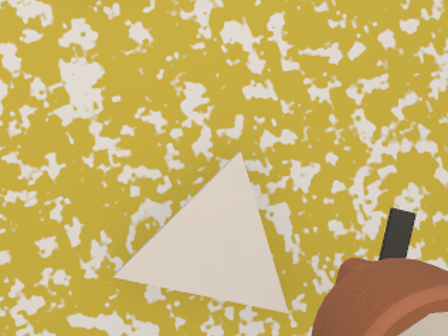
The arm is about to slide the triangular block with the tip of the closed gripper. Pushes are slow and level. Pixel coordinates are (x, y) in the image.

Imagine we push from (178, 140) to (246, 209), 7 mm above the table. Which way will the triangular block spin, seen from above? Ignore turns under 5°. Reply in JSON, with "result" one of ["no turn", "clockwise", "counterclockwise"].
{"result": "clockwise"}
